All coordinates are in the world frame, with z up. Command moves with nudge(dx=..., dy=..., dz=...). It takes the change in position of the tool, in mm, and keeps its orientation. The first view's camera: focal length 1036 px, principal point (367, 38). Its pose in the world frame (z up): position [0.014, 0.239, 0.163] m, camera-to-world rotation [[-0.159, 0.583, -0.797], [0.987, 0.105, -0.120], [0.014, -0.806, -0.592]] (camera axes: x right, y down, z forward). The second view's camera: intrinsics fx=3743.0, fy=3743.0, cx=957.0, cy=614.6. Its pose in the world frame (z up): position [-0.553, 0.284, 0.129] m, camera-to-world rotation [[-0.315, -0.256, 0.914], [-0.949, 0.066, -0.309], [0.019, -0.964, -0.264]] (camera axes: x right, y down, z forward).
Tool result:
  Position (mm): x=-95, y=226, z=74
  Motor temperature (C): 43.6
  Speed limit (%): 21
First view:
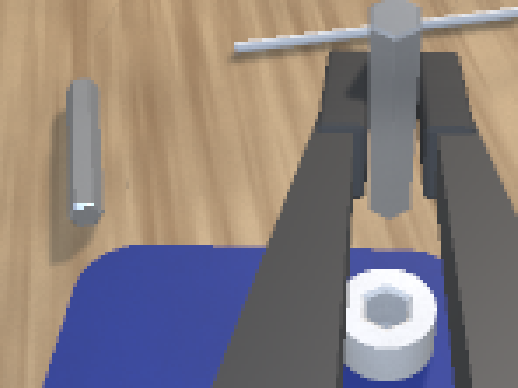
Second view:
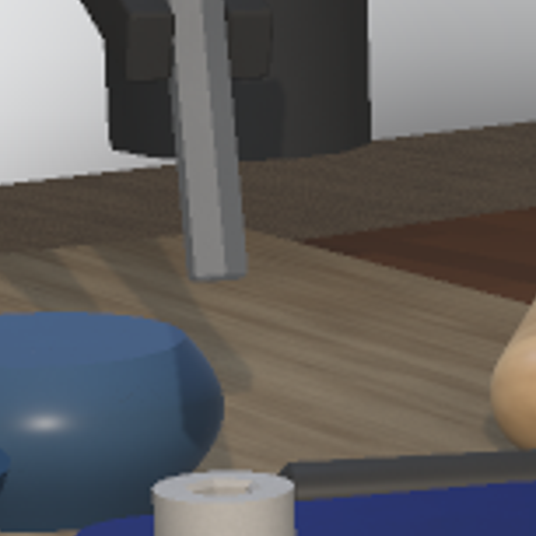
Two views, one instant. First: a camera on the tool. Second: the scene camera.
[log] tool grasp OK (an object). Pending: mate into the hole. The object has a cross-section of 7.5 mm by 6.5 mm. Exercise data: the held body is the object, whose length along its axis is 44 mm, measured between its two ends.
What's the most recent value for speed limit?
21%
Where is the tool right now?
x=-95, y=226, z=74
